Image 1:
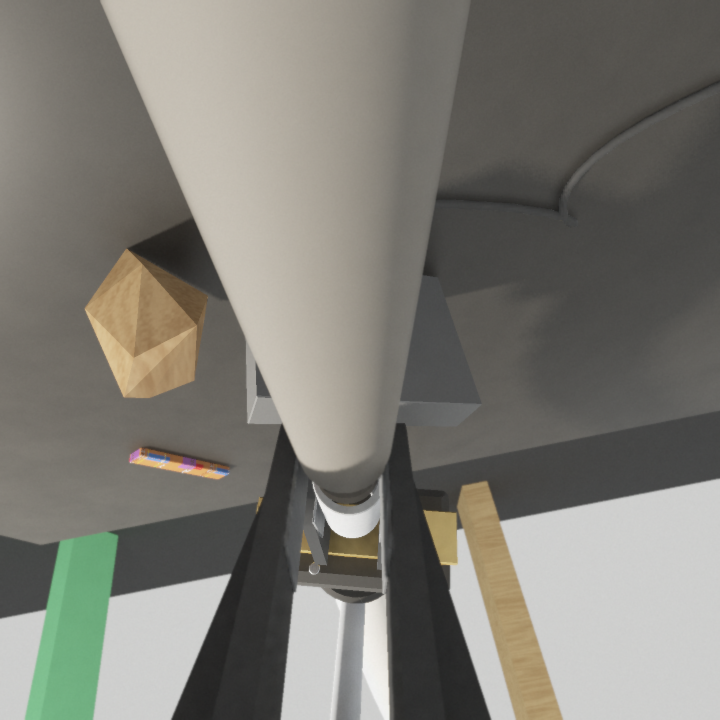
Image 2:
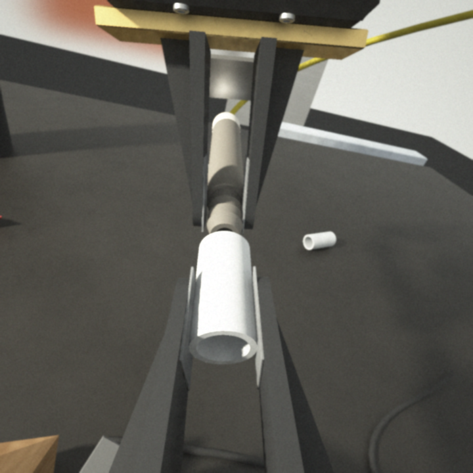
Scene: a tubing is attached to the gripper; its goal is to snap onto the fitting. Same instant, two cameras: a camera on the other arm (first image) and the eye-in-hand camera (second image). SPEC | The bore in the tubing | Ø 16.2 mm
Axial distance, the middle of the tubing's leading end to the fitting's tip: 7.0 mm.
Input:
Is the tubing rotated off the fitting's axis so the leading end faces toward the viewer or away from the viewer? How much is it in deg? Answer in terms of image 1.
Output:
0°
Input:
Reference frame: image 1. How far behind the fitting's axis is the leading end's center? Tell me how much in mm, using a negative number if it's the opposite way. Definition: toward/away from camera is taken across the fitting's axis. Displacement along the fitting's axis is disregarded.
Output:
2.1
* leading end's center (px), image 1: (349, 476)
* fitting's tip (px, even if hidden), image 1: (348, 477)
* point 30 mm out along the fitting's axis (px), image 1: (350, 501)
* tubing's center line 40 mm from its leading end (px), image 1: (352, 505)
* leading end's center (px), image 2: (224, 249)
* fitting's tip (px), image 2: (224, 234)
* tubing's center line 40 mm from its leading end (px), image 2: (223, 339)
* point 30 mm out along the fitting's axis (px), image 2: (223, 291)
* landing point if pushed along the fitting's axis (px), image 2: (224, 238)
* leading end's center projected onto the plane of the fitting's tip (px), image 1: (348, 469)
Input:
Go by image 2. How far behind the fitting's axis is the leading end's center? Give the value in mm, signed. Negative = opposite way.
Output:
2.1
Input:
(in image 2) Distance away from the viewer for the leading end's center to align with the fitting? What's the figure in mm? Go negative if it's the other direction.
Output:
-2.1
